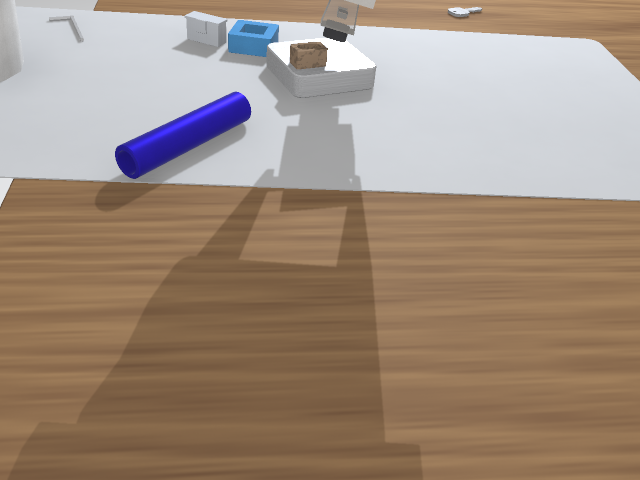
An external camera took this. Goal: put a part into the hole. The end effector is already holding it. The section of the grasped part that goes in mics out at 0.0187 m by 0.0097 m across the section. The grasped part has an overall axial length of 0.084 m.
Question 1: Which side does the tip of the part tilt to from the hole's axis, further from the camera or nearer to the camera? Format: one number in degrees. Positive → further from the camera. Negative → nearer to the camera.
-6
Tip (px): (333, 38)

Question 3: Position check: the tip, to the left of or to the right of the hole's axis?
Right

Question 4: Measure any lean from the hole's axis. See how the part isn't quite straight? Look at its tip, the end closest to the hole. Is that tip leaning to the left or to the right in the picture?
Left

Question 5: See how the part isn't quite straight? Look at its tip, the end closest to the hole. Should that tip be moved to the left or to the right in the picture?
Right
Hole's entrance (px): (309, 46)
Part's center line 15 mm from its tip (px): (339, 19)
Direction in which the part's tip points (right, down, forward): [-0.28, 0.82, 0.50]

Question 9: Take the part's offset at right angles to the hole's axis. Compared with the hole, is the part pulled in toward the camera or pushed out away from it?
Pushed out

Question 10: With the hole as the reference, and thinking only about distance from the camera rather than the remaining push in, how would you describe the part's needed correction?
Closer to the camera
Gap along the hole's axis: 4.1 mm

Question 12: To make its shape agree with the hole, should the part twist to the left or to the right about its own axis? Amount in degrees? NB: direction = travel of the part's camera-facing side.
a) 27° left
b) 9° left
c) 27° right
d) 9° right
c
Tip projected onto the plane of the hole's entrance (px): (333, 43)
